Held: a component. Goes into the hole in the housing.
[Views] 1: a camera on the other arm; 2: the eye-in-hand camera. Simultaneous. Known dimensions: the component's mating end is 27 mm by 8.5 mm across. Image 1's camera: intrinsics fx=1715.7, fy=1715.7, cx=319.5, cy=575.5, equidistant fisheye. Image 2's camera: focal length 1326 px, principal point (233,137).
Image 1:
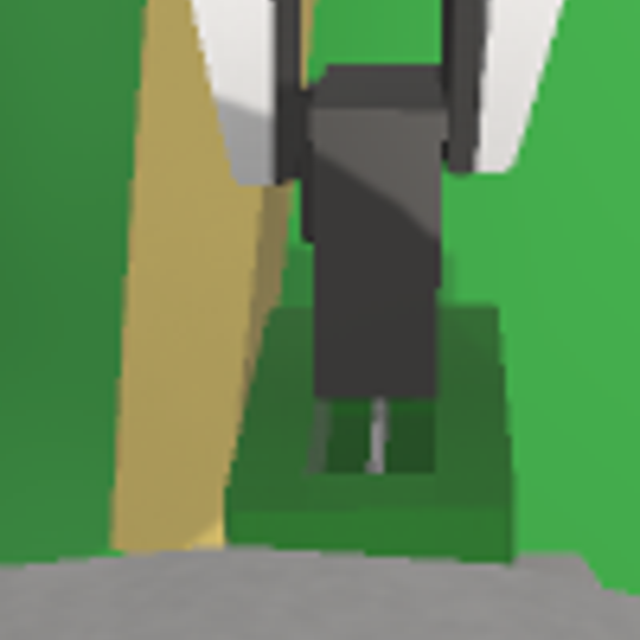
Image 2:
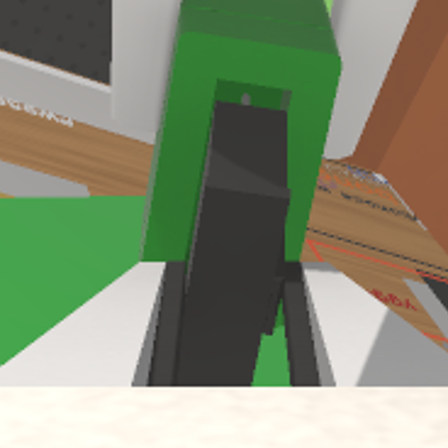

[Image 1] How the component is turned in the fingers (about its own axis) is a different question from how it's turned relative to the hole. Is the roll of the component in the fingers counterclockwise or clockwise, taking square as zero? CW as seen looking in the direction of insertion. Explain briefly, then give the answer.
Across its leading end, its midline runs from (321,348) to (433,350)
Square in the fingers, that would run from (321,350) to (432,347)
So it's rolled about 9° clockwise
Answer: Clockwise
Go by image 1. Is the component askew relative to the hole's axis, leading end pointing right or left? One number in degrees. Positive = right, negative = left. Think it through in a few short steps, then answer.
Leading end at (377,349)
20 mm back along its center line: (380,87)
If it were straight, that would be at (367,93)
The difference has a component of 12.5 px right
At about 13.82 px/mm, that's 12.5 / 13.82 = 0.9 mm
Its tail end leans asin(0.9 / 20) = 3° that way, so its leading end points left
Answer: -3
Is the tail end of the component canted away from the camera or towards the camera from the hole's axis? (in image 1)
Away
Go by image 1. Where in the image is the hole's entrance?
(376,393)
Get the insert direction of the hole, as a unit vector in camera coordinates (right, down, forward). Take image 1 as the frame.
[0.05, 0.87, 0.50]
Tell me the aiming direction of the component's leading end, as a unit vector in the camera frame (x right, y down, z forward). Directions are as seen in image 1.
[0.00, 0.92, 0.39]
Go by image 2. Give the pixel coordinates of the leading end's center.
(234,200)
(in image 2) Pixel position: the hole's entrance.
(235,187)
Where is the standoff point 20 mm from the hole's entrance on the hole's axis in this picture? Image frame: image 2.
(239,266)
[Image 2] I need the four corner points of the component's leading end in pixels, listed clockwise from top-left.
(215,98), (287,109), (251,293), (185,283)
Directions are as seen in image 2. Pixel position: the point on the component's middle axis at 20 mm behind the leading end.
(227,300)
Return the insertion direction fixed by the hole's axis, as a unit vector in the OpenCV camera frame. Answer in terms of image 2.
[-0.02, -0.40, 0.91]
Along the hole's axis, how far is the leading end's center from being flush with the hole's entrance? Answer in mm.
3.7 mm
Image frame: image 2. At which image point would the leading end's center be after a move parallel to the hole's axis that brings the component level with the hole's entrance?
(233,186)
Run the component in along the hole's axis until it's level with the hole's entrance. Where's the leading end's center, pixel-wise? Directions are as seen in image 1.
(379,393)
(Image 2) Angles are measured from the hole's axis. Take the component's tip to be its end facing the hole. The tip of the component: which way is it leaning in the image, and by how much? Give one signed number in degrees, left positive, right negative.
-4°
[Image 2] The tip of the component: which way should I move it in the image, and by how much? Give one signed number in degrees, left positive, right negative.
4°
